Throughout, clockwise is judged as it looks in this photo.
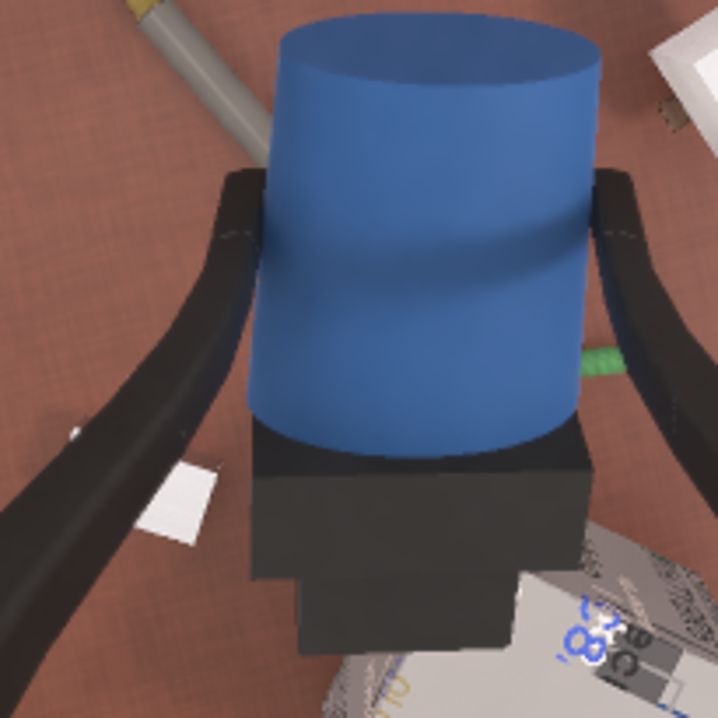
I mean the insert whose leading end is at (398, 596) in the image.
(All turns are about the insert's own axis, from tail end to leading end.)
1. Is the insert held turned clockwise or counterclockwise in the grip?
Counterclockwise
